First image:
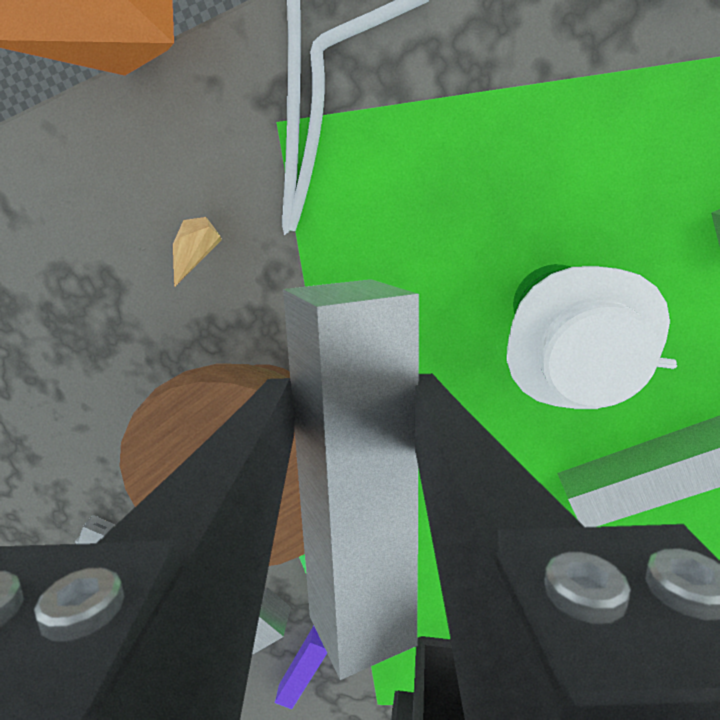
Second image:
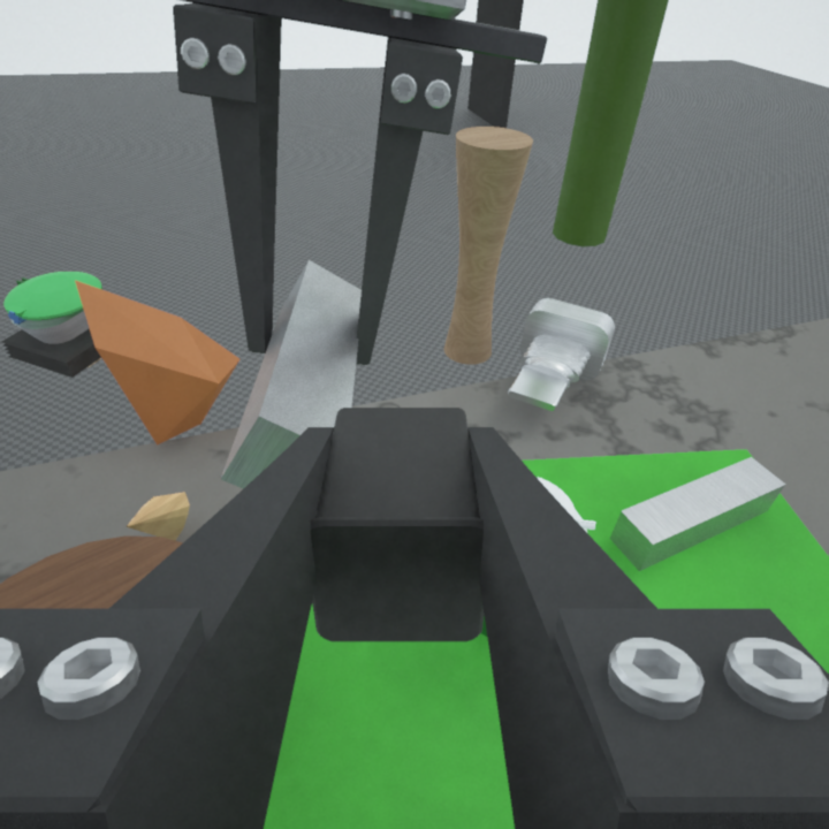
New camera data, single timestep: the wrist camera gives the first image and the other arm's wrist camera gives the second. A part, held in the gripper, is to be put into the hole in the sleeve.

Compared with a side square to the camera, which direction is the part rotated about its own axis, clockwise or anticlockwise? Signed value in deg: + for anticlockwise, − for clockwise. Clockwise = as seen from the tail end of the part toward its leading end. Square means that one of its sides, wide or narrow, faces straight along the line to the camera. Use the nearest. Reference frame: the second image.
16
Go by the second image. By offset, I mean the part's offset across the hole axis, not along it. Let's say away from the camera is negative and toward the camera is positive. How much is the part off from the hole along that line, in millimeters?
-12.8 mm
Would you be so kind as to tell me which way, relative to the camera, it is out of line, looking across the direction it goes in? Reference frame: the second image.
Away from the camera
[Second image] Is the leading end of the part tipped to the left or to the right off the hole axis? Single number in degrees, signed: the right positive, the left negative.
2
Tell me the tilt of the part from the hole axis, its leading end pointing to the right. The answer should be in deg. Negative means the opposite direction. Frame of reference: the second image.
2
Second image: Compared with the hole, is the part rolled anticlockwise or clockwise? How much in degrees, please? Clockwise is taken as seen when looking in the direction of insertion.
33° anticlockwise
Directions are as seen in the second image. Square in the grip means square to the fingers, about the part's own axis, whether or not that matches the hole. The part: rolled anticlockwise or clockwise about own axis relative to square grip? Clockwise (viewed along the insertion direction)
Anticlockwise
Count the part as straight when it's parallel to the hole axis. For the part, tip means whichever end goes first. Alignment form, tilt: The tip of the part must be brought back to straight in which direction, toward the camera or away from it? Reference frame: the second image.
The tip must be brought back 2° toward the camera.
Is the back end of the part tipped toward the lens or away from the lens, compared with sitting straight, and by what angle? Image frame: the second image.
Toward the lens, 2°
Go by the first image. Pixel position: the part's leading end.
(361, 630)
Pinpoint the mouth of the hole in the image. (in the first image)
(468, 682)
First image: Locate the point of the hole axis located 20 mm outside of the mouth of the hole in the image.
(472, 618)
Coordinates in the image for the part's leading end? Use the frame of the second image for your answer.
(282, 468)
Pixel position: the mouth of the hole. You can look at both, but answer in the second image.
(402, 458)
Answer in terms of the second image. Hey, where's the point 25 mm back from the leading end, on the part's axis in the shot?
(296, 408)
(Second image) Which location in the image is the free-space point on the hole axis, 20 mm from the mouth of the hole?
(403, 410)
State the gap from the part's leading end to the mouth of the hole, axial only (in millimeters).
5.6
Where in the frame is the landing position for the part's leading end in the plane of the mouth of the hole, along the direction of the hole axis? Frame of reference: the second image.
(278, 483)
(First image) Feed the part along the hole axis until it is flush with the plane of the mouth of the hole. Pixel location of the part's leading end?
(361, 646)
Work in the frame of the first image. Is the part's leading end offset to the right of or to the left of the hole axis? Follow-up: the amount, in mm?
28.8 mm left
